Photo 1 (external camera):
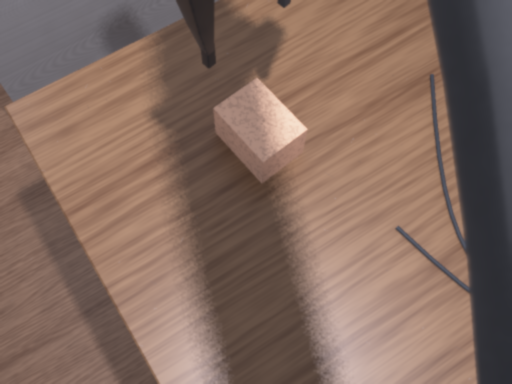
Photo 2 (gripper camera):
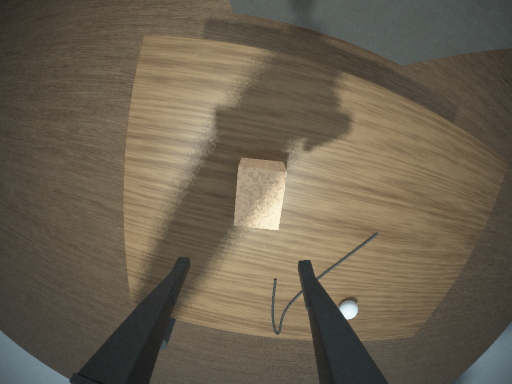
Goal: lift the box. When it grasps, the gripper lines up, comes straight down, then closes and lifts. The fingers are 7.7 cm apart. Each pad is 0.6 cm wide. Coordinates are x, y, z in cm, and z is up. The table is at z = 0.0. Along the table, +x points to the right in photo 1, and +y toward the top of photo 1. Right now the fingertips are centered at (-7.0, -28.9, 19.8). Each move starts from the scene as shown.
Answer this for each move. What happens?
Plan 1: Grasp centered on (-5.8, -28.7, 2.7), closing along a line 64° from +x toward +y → It's held firmly, and lifts cleanly.
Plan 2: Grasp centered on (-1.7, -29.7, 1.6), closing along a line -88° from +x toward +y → It slips out as the fingers close.
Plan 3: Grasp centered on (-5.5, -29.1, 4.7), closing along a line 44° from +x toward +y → It's held firmly, and lifts cleanly.
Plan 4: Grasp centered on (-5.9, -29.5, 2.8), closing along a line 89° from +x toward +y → A finger hits the box on the way in.
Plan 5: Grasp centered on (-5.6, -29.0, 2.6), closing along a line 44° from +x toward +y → It's held firmly, and lifts cleanly.
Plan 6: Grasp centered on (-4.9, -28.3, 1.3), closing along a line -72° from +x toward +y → A finger hits the box on the way in.
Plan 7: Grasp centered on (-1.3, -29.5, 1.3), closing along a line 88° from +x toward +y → It slips out as the fingers close.
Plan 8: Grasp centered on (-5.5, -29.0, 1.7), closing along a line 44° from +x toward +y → It's held firmly, and lifts cleanly.
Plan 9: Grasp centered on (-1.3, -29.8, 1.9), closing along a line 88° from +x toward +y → It slips out as the fingers close.
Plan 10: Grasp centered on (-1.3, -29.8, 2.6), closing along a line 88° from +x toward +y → It slips out as the fingers close.
